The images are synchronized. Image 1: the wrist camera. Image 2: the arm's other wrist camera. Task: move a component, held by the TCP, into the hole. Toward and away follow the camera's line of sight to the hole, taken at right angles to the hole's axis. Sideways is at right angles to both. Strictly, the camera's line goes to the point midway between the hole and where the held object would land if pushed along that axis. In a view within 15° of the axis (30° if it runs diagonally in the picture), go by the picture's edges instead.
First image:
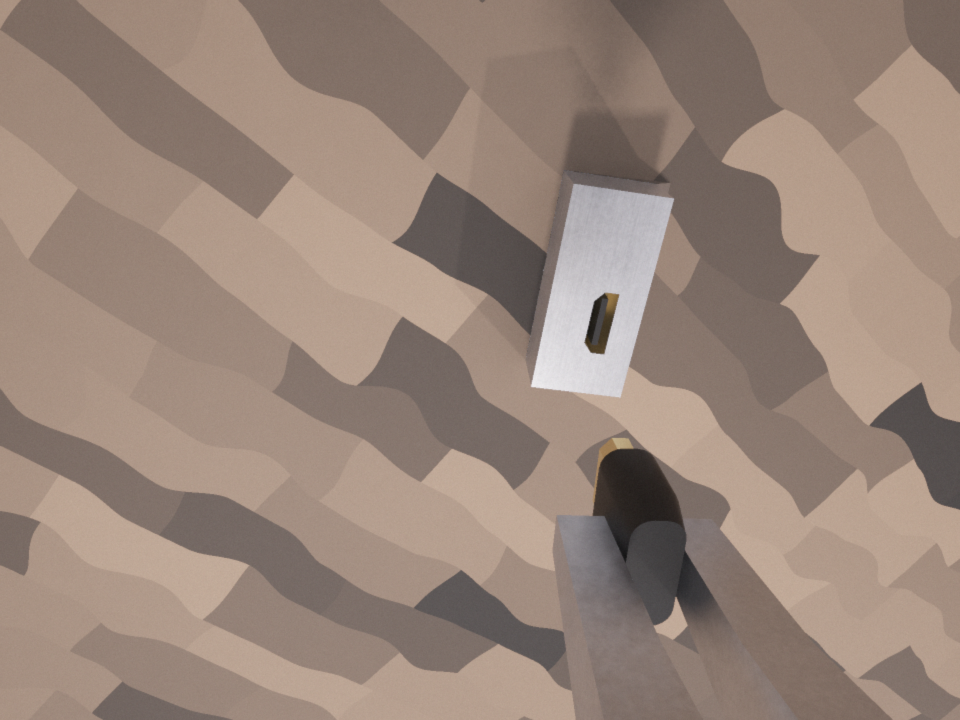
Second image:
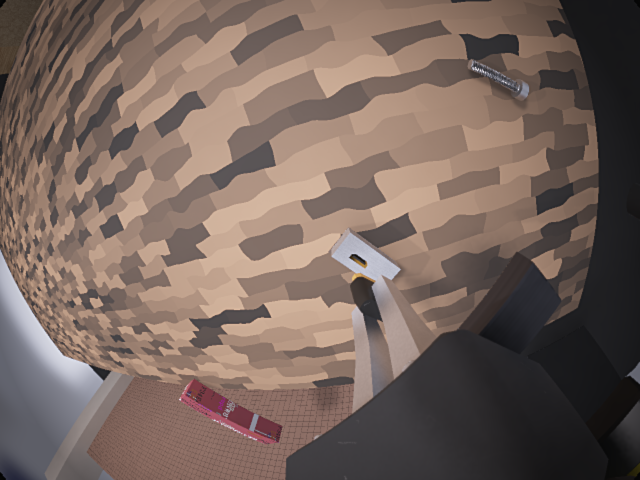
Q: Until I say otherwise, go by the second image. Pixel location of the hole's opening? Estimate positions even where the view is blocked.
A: [359, 260]
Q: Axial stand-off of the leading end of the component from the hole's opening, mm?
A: 48.0 mm
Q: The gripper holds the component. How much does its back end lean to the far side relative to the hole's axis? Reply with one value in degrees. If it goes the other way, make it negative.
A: 3.9
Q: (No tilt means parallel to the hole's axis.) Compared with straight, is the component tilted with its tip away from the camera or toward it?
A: It's tilted with its tip toward the camera.
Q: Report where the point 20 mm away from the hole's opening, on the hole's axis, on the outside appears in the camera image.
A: [362, 272]
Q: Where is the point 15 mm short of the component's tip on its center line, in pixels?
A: [372, 296]
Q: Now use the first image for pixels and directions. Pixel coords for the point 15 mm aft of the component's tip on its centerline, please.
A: [630, 526]
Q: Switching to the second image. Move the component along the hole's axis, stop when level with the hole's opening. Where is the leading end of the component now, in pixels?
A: [355, 247]
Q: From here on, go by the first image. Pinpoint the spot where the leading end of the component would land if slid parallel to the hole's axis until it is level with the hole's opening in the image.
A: [566, 352]
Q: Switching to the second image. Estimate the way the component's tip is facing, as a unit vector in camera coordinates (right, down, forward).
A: [-0.04, -0.35, 0.93]
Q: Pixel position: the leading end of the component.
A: [365, 279]
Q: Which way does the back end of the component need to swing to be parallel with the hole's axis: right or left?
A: left
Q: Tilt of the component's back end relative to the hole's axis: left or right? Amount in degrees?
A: 3.1° right
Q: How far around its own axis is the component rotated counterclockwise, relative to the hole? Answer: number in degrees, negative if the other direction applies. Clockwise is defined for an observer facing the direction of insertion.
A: 5.1
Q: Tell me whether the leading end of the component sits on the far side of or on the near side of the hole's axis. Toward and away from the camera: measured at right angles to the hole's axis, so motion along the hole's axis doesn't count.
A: near side
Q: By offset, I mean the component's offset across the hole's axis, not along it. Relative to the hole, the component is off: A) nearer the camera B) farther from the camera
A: A
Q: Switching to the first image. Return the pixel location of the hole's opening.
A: [600, 323]
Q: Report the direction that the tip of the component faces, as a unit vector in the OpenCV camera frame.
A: [-0.04, -0.35, 0.93]
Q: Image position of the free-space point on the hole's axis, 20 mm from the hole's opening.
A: [619, 362]
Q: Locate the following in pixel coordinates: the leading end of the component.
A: [609, 474]
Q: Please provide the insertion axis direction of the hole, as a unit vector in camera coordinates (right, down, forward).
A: [-0.03, -0.43, 0.90]
